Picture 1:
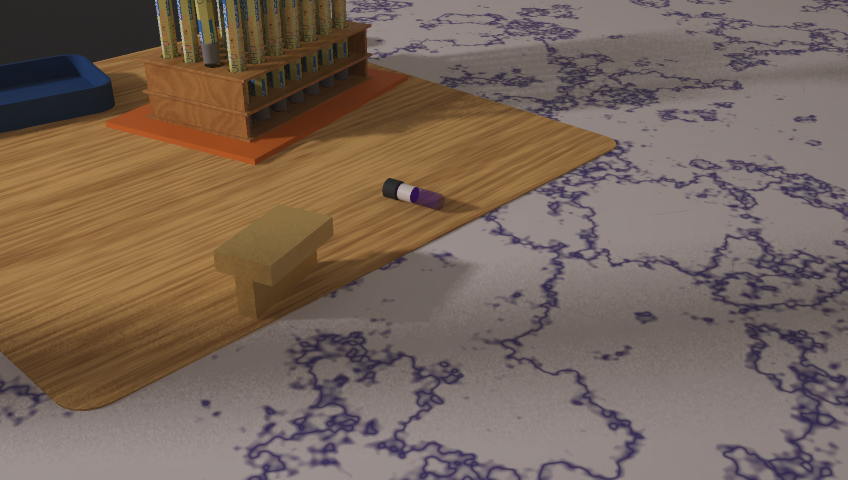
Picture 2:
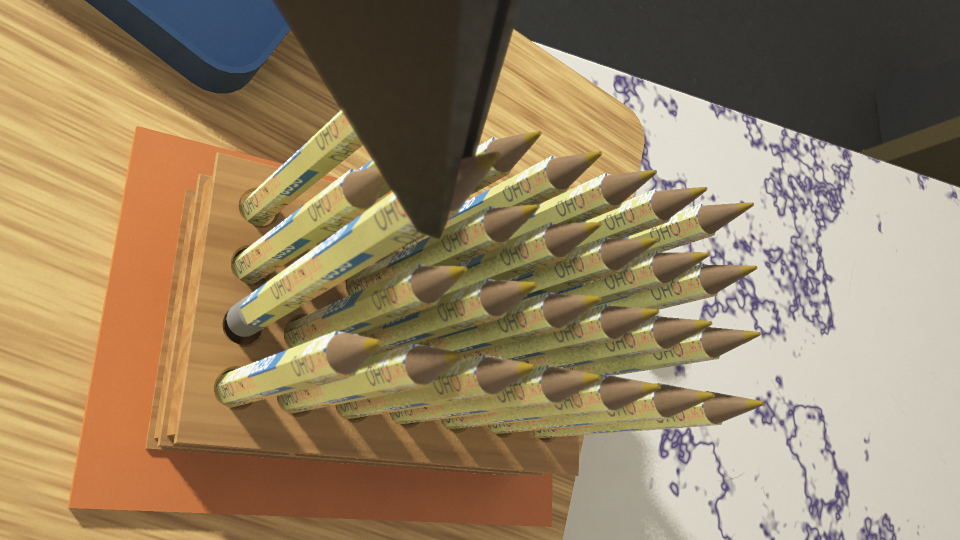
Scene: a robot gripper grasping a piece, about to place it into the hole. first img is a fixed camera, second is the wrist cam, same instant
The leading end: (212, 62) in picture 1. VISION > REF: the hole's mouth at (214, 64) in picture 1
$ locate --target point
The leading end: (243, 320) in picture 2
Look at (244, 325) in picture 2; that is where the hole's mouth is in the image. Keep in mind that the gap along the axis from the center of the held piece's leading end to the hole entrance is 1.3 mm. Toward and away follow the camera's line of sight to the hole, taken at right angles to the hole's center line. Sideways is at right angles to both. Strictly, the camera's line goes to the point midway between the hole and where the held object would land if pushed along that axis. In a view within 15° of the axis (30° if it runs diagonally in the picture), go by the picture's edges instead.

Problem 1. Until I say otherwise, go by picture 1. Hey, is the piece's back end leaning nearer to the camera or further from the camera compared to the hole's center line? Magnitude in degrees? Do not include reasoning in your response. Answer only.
Further, 2 degrees
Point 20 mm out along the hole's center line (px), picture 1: (211, 35)
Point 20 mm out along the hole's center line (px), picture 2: (264, 314)
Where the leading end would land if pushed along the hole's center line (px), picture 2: (241, 320)
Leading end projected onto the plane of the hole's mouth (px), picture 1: (212, 64)
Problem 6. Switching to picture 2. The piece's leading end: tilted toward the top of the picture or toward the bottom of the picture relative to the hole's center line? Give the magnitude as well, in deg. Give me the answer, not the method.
Down, 2 degrees
